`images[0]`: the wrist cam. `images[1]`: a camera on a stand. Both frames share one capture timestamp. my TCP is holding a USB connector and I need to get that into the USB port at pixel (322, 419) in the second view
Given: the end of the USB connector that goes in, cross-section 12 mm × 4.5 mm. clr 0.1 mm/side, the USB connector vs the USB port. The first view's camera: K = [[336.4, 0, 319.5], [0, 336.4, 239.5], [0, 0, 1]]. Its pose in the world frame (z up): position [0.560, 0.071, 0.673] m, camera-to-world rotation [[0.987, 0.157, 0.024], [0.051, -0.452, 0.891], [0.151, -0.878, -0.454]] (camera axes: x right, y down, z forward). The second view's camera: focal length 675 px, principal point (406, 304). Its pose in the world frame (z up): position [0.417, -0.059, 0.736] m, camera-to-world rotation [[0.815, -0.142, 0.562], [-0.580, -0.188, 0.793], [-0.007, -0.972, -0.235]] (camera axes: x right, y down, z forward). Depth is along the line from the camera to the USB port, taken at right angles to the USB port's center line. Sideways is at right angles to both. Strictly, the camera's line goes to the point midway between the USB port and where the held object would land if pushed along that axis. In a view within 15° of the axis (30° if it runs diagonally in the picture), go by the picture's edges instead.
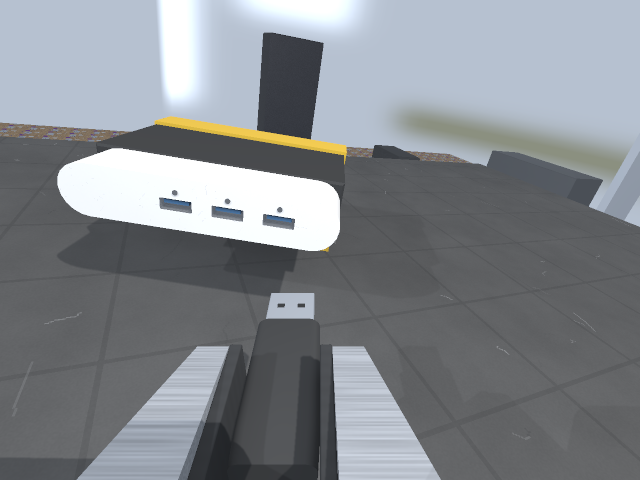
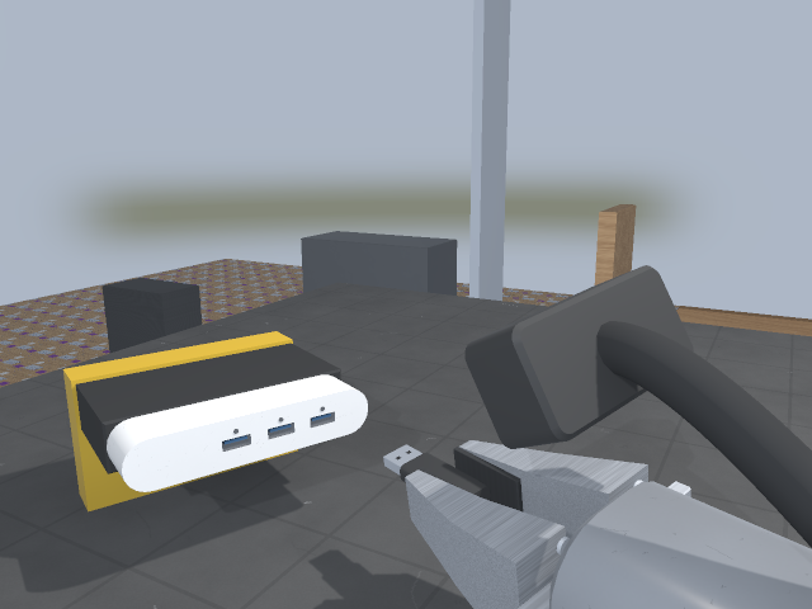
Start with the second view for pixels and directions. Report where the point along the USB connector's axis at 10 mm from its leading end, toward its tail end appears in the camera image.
(411, 464)

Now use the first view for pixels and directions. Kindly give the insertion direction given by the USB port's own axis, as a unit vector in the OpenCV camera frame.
[0.05, -0.45, 0.89]

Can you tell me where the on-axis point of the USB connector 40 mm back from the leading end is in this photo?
(276, 440)

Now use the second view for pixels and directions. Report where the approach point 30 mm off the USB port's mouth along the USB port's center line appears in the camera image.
(358, 443)

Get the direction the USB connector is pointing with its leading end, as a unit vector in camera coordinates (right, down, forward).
[-0.62, -0.19, 0.76]

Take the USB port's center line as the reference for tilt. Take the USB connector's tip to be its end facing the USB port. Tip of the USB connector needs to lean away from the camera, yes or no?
Yes

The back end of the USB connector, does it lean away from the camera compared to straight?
Yes

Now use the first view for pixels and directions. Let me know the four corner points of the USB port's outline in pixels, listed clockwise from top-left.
(263, 213), (295, 218), (293, 230), (262, 225)

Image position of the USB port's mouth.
(278, 222)

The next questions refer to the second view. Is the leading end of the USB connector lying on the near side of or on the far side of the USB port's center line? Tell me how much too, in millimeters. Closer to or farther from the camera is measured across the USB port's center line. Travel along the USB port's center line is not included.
Far side, 10.9 mm

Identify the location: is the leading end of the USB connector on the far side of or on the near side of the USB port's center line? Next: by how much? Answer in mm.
Far side, 10.9 mm

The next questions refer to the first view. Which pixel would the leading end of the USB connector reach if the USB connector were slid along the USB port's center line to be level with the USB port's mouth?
(305, 235)

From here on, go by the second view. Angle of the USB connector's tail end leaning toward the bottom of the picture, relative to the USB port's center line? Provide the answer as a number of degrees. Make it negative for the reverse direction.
-2

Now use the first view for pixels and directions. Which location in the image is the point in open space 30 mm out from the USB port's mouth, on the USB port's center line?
(262, 262)

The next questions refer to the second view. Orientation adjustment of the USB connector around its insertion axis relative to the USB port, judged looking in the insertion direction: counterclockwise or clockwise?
clockwise

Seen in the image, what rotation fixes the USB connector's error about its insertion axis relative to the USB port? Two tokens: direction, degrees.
clockwise 9

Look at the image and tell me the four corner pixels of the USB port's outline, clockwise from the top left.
(310, 418), (334, 411), (335, 421), (310, 428)

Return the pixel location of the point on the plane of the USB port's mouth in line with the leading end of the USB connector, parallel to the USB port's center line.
(344, 422)

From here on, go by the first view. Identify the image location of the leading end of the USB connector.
(293, 298)

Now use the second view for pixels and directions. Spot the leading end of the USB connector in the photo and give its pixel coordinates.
(395, 454)
